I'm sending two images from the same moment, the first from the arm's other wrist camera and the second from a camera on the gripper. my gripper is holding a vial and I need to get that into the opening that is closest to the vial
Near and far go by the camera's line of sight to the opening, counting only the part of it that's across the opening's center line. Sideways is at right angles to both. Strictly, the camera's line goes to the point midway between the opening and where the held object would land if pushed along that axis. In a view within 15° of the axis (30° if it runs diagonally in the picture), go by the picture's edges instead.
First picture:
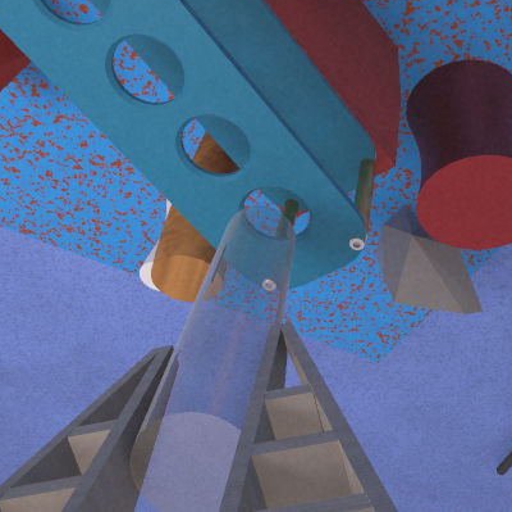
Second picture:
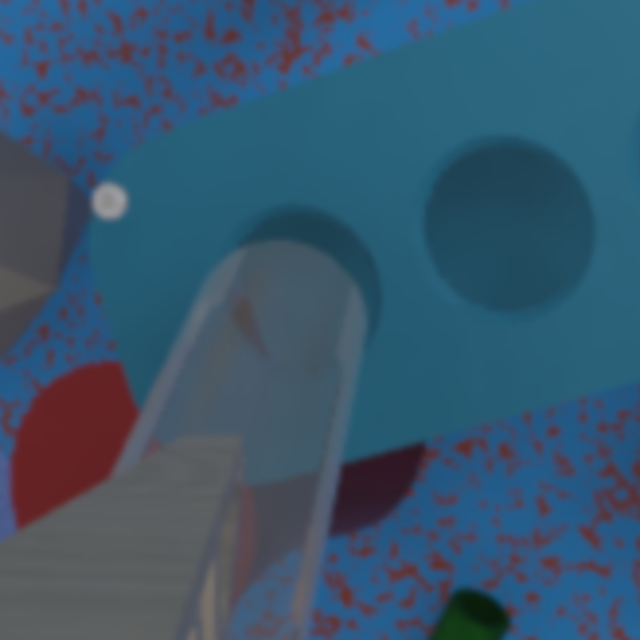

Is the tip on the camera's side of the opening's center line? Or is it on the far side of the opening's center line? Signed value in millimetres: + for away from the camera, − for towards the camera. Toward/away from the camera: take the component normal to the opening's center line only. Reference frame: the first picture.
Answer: -3.3
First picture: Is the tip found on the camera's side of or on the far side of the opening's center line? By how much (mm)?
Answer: 3.3 mm to the camera's side
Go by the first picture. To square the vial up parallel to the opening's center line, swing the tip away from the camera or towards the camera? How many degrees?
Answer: 19 degrees towards
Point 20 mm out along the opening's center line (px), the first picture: (259, 268)
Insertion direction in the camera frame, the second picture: [0.30, -0.08, 0.95]
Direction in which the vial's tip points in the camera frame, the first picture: [0.03, -0.28, 0.96]
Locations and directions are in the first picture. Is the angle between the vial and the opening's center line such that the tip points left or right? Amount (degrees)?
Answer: 1 degree left
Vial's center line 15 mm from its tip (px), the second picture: (262, 375)
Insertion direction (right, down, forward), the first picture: [0.14, -0.56, 0.82]
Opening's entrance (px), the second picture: (295, 294)
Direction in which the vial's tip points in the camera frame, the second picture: [0.03, -0.28, 0.96]
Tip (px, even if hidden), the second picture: (282, 317)
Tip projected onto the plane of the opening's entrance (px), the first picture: (271, 205)
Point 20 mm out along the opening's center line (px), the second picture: (218, 326)
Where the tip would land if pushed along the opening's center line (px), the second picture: (328, 297)
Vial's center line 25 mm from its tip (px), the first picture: (248, 281)
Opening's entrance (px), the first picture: (275, 216)
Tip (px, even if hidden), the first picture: (260, 237)
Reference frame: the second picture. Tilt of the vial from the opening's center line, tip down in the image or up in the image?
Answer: Up
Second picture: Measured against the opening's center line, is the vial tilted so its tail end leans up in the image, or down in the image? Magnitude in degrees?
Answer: 17 degrees down
